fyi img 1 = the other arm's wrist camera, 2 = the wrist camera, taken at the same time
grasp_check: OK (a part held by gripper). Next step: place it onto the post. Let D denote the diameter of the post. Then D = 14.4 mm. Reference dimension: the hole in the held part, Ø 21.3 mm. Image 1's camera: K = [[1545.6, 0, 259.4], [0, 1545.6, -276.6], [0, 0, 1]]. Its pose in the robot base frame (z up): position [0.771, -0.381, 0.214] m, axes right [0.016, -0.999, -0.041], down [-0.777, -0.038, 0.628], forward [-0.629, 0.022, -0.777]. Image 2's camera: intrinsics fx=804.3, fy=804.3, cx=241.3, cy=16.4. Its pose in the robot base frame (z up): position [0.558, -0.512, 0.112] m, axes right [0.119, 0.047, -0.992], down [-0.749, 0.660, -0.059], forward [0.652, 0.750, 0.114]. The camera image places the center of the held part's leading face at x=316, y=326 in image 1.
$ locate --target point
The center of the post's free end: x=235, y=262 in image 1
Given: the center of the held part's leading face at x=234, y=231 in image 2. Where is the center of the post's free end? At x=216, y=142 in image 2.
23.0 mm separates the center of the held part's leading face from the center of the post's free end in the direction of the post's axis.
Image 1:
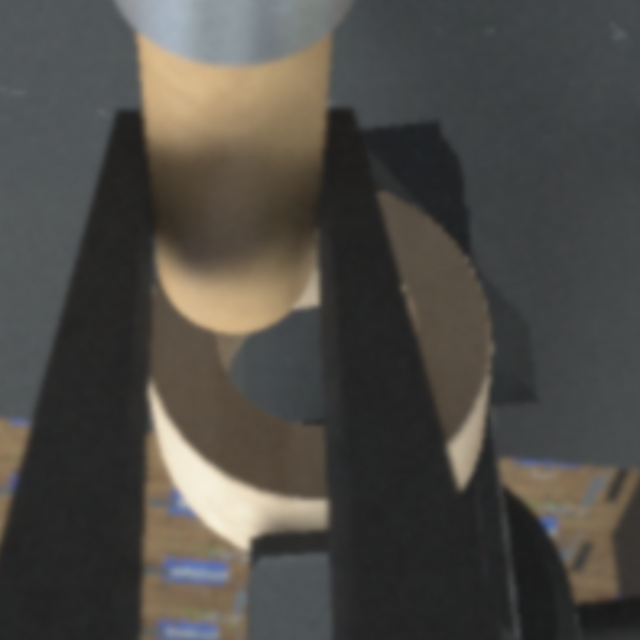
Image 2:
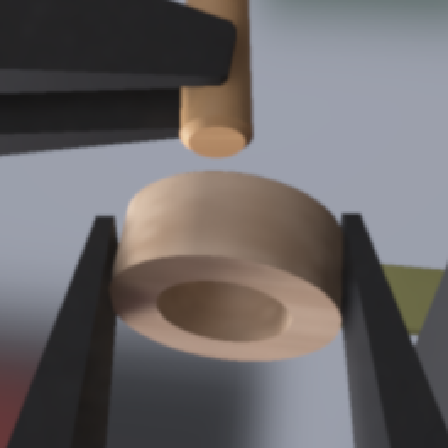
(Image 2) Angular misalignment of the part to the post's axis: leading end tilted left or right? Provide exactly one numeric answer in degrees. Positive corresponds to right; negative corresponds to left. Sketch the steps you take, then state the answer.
Leading end at x=234, y=231
10 mm back along its center line: x=226, y=287
If it were straight, that would be at x=235, y=289
The difference has a component of 8.4 px left
At about 6.25 px/mm, that's 8.4 / 6.25 = 1.3 mm
Its rear end leans asin(1.3 / 10) = 7° that way, so its leading end points right
Answer: 7
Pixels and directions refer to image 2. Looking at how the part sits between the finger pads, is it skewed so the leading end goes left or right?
Right
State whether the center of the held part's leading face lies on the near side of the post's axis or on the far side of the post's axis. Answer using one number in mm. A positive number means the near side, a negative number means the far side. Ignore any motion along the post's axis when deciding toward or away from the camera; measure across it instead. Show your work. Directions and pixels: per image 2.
Image 2: leading end at x=234, y=231, post at x=216, y=142
Image 1: leading end at x=316, y=326, post at x=235, y=262
Let g be the gap along the axis, d the offset away from image 2's camera, and s the offset to the right in image 2
s ≈ 3.1 mm
In image 2 it looks 14.8 mm out along the axis: 0.84 g + 0.54 d - 0.01 s = 14.8
In image 1 it looks 8.6 mm across the axis (right is positive): -1.0 d = 8.6
Solving: g = 23.2 mm, d = -8.6 mm
Answer: 8.6
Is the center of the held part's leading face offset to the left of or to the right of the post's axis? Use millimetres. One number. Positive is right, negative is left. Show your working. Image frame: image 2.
Leading end at x=234, y=231, post at x=216, y=142
Gap along the axis ≈ 23.0 mm
Pushed straight on, it lands at x=233, y=117
Its miss has a component of 16.3 px right
Scale that way ≈ 5.23 px/mm
Offset = 16.3 / 5.23 = 3.1 mm
Answer: 3.1
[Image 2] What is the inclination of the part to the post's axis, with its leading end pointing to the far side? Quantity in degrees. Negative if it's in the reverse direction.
3
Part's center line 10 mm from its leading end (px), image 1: x=318, y=374
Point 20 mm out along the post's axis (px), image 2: x=216, y=238
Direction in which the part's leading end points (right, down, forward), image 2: [0.12, -0.71, 0.69]
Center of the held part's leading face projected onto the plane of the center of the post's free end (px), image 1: x=325, y=229
